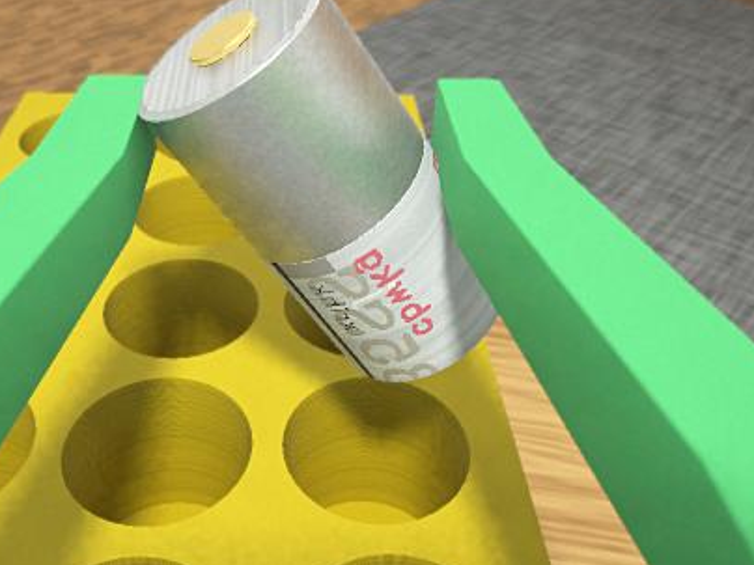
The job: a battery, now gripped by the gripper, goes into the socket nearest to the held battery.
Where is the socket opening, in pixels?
(375, 443)
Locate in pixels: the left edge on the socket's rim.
(283, 432)
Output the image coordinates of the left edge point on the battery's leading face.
(345, 327)
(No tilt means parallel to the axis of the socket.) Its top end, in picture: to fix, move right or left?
right
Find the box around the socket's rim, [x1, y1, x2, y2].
[283, 377, 470, 524]
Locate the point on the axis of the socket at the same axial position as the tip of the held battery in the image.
(384, 323)
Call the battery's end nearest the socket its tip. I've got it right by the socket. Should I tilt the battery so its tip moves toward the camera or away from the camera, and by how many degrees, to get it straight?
Tip toward the camera, 10°
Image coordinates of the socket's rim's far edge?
(383, 377)
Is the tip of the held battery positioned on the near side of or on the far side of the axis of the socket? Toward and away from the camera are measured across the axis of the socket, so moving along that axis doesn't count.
Far side
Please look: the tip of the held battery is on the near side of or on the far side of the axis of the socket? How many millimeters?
6.4 mm to the far side
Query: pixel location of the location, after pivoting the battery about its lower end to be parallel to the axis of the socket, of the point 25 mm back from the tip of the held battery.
(435, 183)
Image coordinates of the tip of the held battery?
(423, 303)
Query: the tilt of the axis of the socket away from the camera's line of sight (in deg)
43
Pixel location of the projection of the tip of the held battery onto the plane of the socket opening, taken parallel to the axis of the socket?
(412, 422)
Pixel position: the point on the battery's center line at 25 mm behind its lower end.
(351, 208)
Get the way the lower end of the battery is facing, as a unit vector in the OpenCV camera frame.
[0.53, 0.72, 0.45]
